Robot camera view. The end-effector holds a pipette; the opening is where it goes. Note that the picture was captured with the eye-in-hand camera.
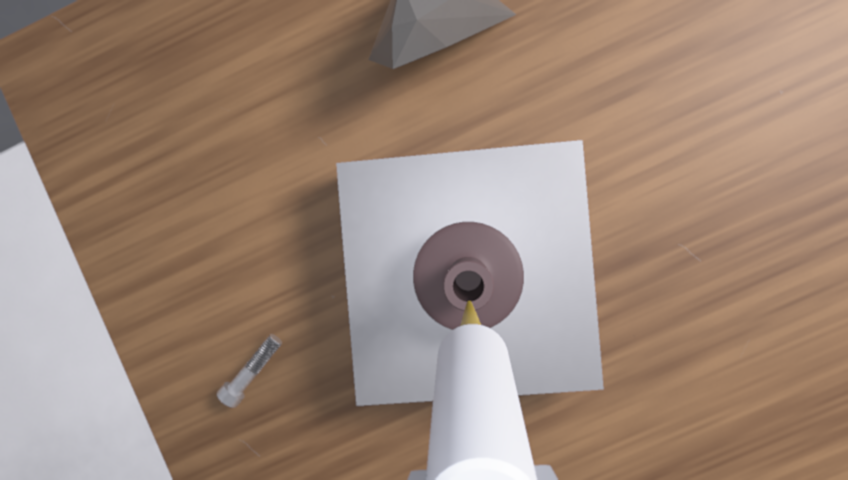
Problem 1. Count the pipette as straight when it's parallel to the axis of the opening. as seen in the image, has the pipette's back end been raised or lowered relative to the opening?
it's been lowered.

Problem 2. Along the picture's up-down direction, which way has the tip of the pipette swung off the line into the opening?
Upward

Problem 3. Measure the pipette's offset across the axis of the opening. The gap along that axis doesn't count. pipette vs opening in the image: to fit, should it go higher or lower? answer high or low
high

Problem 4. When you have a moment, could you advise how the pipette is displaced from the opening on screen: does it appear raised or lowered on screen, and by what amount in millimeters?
Lowered, 5.0 mm

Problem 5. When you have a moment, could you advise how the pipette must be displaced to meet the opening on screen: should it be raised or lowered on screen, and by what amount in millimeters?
Raised, 5.0 mm
